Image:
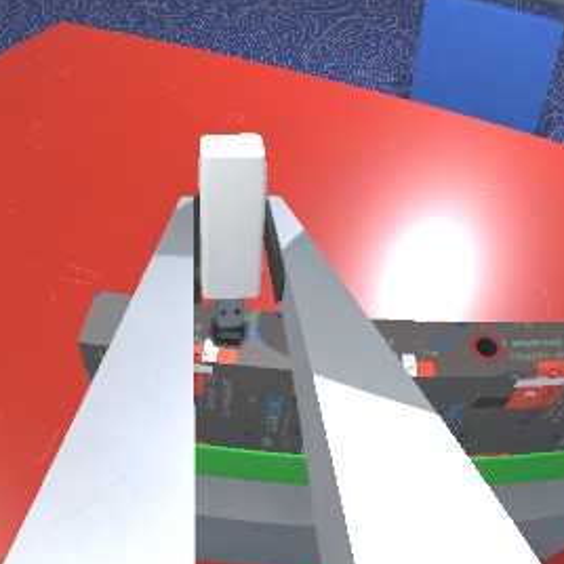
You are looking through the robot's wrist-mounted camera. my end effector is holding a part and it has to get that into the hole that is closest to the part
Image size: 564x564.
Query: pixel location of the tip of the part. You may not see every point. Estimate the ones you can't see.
(229,317)

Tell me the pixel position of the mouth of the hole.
(228,333)

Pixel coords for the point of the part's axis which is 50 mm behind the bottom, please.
(232,151)

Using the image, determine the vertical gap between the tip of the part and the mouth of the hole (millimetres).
7.4 mm

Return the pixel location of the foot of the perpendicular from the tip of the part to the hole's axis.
(229,316)

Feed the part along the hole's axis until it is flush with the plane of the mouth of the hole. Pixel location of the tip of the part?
(228,333)

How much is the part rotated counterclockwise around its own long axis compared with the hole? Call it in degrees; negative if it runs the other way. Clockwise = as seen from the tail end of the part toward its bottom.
10

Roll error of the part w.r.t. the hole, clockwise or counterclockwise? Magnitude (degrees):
Counterclockwise, 10 deg

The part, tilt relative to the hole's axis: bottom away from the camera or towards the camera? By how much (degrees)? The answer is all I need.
Towards, 5 deg

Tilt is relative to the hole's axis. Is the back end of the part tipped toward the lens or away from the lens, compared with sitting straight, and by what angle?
Away from the lens, 5°

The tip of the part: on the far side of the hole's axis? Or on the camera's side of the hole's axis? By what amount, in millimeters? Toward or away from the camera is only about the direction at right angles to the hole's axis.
Camera's side, 0.2 mm
